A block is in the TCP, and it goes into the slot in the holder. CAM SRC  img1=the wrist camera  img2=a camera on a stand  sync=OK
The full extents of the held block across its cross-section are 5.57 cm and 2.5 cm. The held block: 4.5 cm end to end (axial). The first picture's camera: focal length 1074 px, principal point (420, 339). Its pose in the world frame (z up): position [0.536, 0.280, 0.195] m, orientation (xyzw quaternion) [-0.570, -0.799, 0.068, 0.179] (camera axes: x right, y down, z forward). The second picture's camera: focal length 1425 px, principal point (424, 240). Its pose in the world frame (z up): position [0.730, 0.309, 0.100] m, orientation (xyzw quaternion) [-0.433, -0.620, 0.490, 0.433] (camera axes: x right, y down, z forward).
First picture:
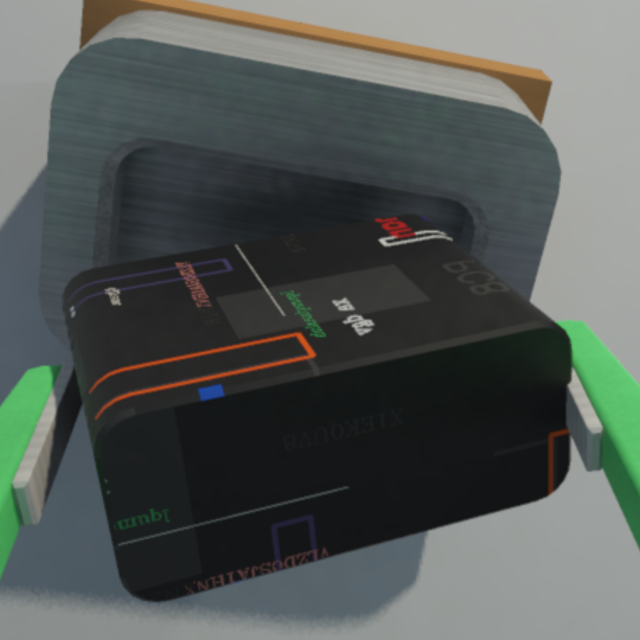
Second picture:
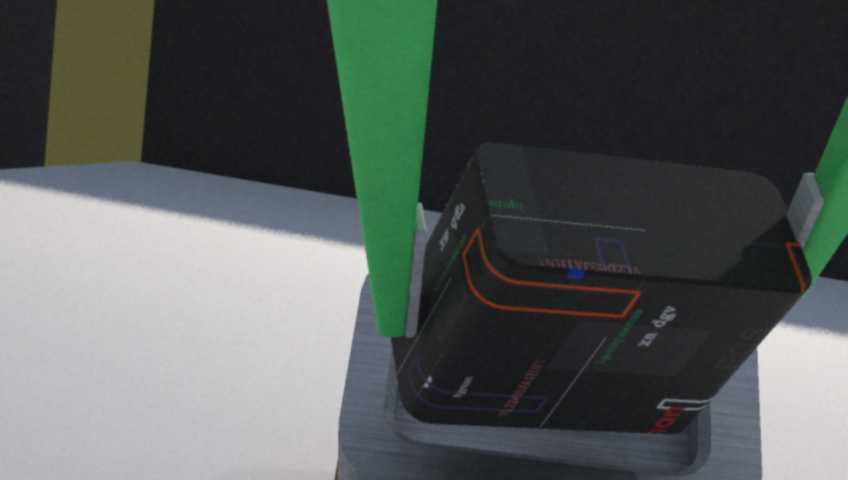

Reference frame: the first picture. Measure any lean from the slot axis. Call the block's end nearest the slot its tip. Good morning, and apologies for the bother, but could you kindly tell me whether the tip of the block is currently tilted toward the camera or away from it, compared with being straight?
Away
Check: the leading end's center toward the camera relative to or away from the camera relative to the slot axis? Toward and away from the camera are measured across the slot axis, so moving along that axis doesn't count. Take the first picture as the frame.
away
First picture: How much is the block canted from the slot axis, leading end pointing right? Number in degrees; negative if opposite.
-16
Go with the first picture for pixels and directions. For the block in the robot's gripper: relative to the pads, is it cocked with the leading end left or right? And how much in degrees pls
15 degrees left
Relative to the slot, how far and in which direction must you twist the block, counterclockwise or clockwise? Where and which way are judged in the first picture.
Twist it 15° clockwise.
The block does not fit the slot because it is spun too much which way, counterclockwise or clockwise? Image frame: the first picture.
counterclockwise
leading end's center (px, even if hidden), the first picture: (264, 317)
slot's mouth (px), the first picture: (292, 256)
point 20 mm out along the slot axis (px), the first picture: (289, 306)
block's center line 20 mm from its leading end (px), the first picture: (300, 372)
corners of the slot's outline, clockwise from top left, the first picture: (116, 144), (483, 208), (448, 355), (101, 304)
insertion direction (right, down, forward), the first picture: [-0.09, -0.43, 0.90]
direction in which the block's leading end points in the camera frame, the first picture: [-0.36, -0.39, 0.85]
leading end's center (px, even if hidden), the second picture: (539, 370)
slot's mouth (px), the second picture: (549, 390)
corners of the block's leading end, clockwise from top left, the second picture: (387, 306), (657, 326), (689, 434), (406, 421)
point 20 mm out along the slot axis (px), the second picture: (562, 331)
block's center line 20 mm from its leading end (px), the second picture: (584, 306)
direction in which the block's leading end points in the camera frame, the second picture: [-0.32, 0.61, 0.72]
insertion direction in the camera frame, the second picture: [-0.05, 0.61, 0.79]
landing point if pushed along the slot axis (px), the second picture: (531, 410)
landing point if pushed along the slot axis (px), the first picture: (268, 281)
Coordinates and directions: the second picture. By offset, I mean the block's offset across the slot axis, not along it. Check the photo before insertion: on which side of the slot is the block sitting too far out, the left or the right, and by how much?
The left, 2 mm
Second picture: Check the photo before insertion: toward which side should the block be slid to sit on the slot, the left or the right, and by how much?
The right, 2 mm
